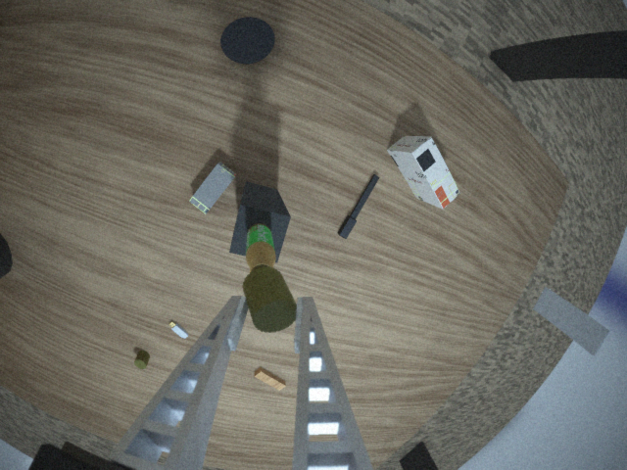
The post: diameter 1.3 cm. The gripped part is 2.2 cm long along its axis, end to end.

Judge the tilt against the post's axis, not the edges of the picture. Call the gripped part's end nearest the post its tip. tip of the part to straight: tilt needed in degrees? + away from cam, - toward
+13°

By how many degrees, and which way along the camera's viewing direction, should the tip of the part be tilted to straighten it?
13° away from the camera

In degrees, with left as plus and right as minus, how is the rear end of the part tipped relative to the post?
-11°

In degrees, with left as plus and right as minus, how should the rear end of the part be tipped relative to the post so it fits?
+11°

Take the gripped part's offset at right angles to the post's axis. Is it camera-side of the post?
Yes.

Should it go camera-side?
No.

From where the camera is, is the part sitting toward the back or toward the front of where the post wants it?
front
